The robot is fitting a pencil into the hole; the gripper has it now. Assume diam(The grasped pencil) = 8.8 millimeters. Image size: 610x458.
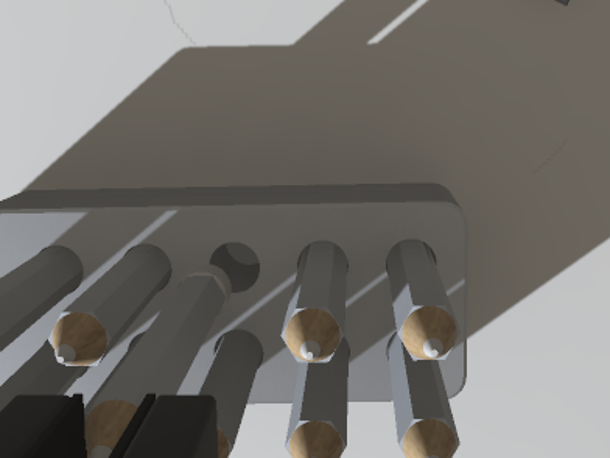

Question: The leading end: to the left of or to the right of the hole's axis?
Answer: Left
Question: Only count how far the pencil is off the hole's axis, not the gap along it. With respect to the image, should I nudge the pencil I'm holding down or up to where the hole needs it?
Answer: up
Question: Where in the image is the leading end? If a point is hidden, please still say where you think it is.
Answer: [207, 287]
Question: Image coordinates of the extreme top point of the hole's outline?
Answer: [233, 242]
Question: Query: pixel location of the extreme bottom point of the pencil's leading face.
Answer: [208, 305]
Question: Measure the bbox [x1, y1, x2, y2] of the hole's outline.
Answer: [209, 242, 259, 292]
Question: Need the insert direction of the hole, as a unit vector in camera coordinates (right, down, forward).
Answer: [0.00, -0.30, 0.95]
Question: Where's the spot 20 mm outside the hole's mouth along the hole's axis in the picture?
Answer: [223, 287]
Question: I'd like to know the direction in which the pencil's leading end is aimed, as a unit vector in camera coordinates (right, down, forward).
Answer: [0.00, -0.30, 0.95]
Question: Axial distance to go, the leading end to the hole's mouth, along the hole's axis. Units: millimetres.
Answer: Hard to tell from nearly end-on: roughly 0 to 21 mm. A look from the side would settle it.
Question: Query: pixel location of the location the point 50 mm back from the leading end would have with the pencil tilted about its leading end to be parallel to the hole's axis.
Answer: [167, 351]
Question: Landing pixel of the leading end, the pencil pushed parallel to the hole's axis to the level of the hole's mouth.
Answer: [210, 283]
